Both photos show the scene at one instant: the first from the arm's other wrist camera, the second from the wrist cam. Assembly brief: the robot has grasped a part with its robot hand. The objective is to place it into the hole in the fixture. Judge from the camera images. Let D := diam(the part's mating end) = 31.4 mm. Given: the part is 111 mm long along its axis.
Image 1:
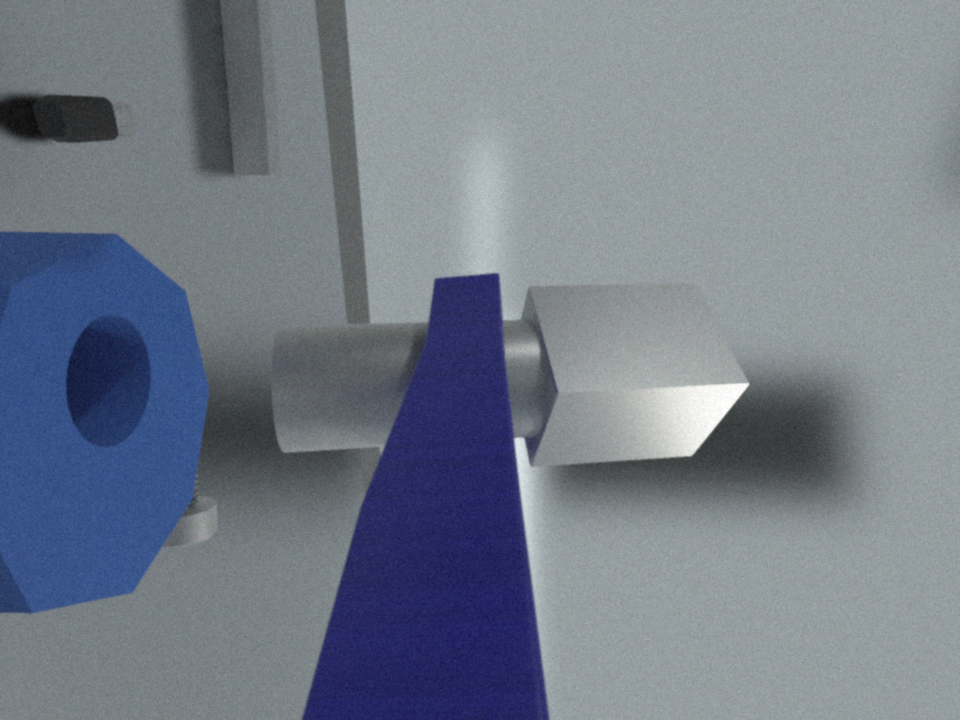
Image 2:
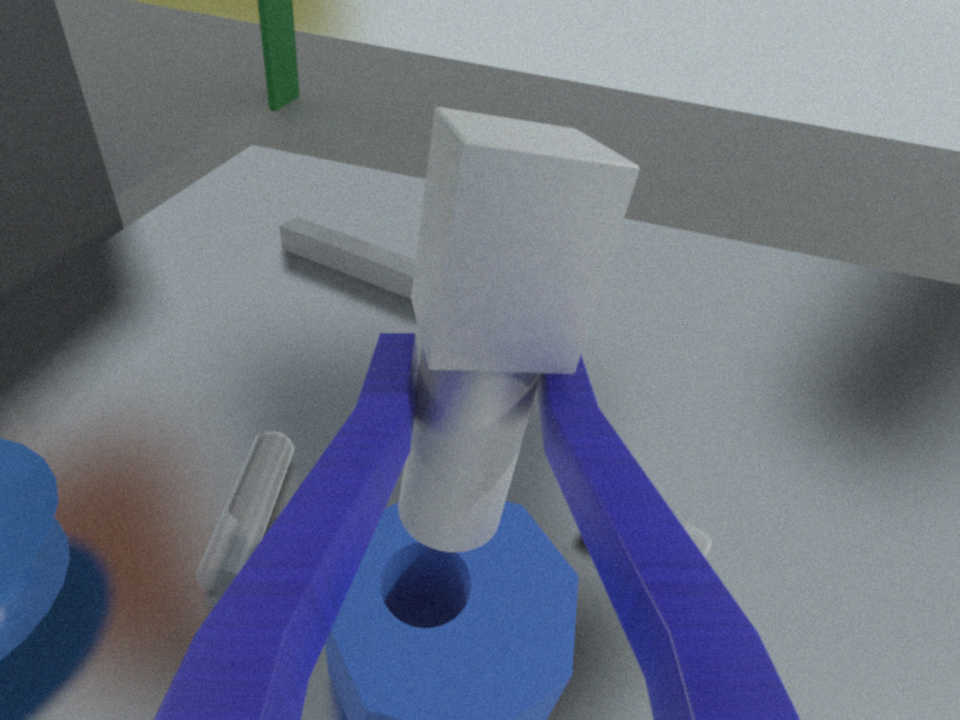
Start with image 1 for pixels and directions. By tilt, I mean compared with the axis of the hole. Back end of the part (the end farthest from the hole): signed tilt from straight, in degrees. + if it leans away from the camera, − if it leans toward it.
8°

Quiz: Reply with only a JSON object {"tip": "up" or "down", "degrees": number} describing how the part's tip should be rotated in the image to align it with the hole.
{"tip": "up", "degrees": 4}

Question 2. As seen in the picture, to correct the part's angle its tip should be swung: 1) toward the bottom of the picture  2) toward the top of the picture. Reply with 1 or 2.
2

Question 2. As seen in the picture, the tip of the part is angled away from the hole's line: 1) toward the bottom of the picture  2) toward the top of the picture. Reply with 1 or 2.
1

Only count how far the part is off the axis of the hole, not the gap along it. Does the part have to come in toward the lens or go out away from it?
in

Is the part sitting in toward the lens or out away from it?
out

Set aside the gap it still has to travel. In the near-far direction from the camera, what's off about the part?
It's too far from the camera.

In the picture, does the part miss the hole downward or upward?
It misses downward in the picture.
